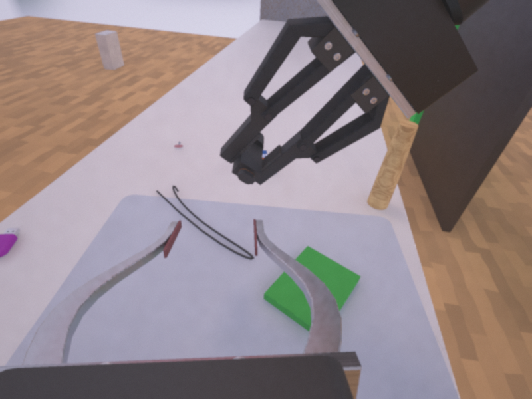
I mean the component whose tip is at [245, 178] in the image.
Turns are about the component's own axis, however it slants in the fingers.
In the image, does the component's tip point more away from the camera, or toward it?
Toward
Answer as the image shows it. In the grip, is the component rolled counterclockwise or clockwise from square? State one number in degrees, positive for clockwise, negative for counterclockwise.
-7.5
